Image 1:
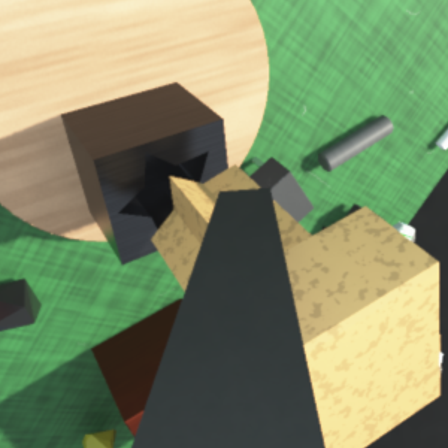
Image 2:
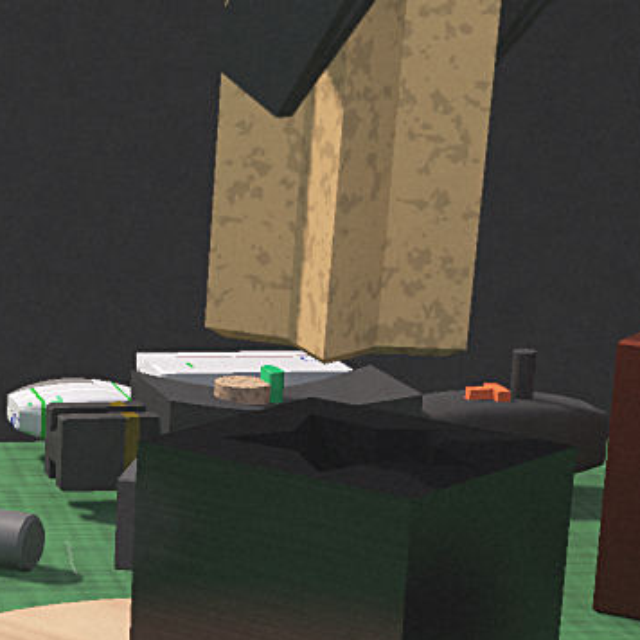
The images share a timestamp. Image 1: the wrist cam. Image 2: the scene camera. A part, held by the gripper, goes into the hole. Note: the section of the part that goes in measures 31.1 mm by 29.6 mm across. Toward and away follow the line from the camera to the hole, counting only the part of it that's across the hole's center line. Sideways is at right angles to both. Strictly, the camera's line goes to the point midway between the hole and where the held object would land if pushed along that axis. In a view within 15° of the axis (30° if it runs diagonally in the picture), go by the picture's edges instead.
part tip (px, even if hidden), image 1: [201, 210]
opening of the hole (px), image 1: [171, 193]
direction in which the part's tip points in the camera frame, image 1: [-0.47, -0.49, 0.73]
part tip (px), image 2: [337, 338]
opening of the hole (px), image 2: [357, 443]
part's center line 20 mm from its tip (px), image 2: [351, 175]
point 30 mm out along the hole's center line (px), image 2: [373, 198]
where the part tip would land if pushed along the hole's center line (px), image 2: [331, 438]
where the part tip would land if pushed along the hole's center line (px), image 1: [182, 189]
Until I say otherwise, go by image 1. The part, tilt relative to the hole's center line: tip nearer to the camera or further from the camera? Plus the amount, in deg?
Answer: 3 deg further
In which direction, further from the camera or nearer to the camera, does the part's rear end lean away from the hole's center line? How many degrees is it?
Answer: 3 deg nearer
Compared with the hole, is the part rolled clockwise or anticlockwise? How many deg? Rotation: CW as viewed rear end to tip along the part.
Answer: 10 deg anticlockwise
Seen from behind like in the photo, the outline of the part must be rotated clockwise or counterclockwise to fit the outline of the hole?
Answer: clockwise
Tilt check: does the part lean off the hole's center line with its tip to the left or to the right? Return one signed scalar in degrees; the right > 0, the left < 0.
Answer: 1
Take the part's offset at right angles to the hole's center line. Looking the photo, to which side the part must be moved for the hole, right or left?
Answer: Left
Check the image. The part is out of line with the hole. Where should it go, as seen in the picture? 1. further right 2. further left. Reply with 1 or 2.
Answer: 2
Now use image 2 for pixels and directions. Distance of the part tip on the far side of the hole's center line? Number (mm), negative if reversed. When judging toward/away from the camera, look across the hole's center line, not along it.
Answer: 2.0
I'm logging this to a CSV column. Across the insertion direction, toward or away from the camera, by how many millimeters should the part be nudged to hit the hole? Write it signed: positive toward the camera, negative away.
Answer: 2.0
